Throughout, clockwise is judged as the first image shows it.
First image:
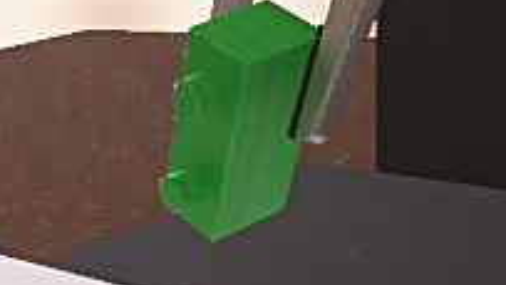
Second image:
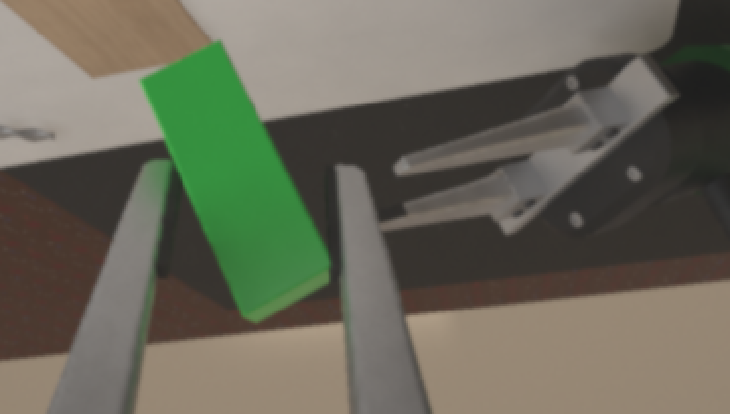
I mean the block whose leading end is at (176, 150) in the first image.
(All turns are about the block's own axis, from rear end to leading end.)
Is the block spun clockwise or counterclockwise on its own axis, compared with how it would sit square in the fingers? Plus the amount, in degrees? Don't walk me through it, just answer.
28.3° clockwise
